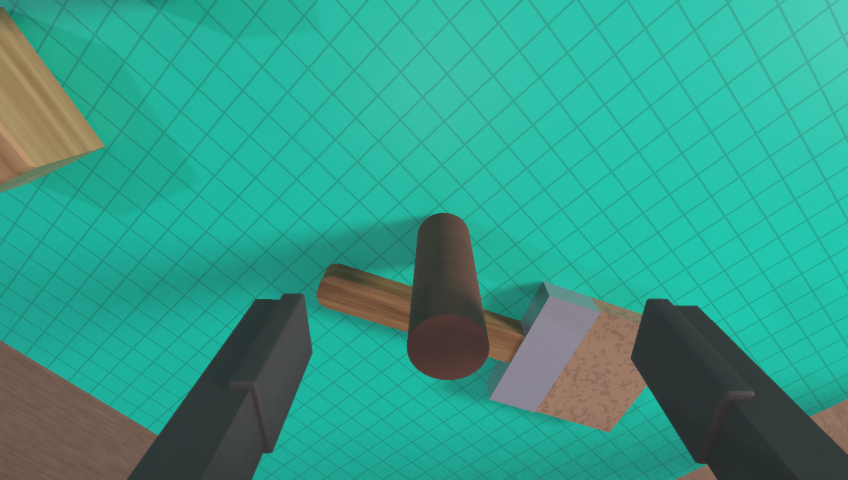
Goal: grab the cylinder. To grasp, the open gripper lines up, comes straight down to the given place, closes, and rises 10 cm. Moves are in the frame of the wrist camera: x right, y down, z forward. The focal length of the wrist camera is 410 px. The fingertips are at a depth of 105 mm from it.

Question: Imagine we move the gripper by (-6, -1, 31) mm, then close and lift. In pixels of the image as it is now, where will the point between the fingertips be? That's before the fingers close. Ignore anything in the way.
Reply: (443, 303)

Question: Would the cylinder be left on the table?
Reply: No.

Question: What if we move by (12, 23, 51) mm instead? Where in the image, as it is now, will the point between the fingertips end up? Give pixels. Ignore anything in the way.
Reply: (487, 358)

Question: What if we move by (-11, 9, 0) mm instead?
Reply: (430, 359)
